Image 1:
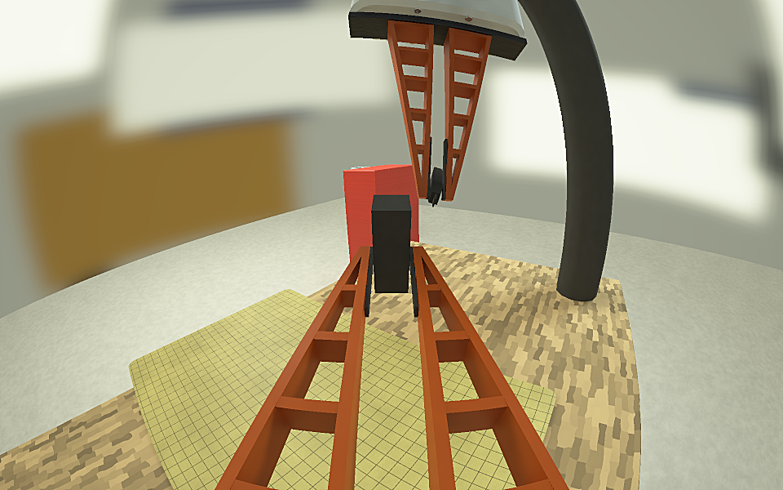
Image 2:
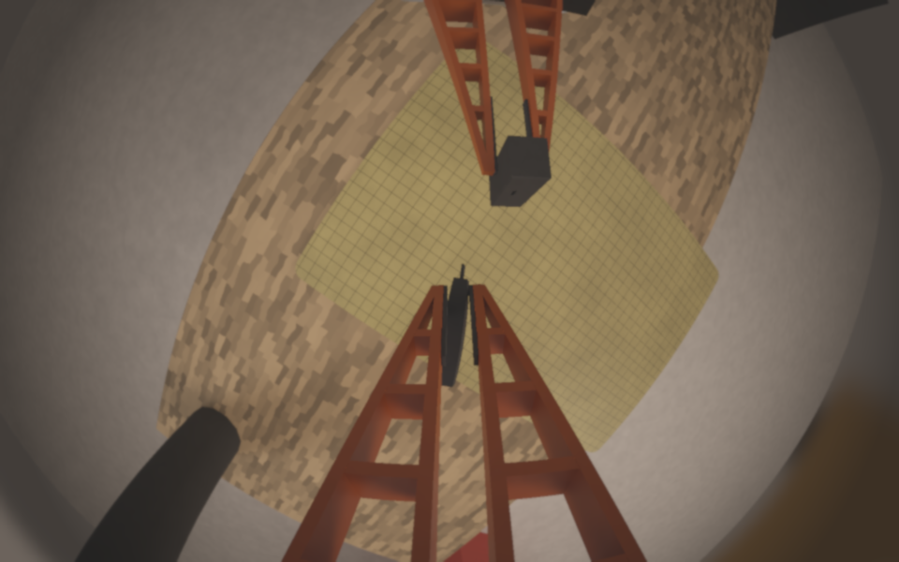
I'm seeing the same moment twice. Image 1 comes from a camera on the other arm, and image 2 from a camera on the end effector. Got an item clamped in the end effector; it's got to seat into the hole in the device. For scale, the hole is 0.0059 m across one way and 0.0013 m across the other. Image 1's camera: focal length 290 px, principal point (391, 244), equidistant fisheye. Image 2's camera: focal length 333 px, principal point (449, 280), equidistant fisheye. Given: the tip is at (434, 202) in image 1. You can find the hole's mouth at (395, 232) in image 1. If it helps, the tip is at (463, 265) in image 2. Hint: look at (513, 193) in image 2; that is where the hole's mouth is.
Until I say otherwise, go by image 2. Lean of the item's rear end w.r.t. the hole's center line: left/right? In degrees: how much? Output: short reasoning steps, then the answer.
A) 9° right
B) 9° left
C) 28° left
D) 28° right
Tip at (463, 265)
30 mm back along its center line: (452, 348)
If it were straight, that would be at (465, 348)
The difference has a component of 12.4 px left
At about 2.78 px/mm, that's 12.4 / 2.78 = 4.5 mm
Its rear end leans asin(4.5 / 30) = 9° that way, so its tip points right
Answer: B

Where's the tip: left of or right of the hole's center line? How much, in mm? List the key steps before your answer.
Tip at (463, 265), hole at (513, 193)
Gap along the axis ≈ 27.8 mm
Pushed straight in, it lands at (461, 190)
Its miss has a component of 52.2 px left
Scale that way ≈ 2.64 px/mm
Offset = 52.2 / 2.64 = 19.8 mm
Answer: left, 19.8 mm

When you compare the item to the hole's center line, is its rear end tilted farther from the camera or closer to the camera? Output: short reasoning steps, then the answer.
If it were straight, the item would be seen about 85° from end-on
It's seen about 80° from end-on
Its rear end leans 85 - 80 = 5° closer to the camera, so its tip points farther from the camera
Answer: closer

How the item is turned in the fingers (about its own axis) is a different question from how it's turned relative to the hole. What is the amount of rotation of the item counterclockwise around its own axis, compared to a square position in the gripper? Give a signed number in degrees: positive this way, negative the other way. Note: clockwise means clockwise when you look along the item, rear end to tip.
7

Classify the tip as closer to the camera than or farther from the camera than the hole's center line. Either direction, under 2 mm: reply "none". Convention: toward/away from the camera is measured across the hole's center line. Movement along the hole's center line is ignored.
closer

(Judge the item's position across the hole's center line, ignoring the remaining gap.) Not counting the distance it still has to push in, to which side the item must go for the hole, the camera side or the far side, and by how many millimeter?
To the far side, 5.7 mm.

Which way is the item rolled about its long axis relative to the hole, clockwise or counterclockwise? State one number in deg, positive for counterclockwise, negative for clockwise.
12

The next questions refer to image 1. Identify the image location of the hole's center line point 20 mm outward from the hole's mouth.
(395, 212)

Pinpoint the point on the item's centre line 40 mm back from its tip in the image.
(436, 174)

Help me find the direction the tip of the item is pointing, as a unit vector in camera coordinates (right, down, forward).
[-0.16, 0.58, -0.80]

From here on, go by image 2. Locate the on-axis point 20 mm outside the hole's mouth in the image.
(516, 244)

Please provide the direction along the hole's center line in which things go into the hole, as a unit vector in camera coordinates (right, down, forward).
[-0.02, -1.00, 0.04]

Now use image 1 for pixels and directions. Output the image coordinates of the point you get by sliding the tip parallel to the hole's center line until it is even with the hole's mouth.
(442, 228)
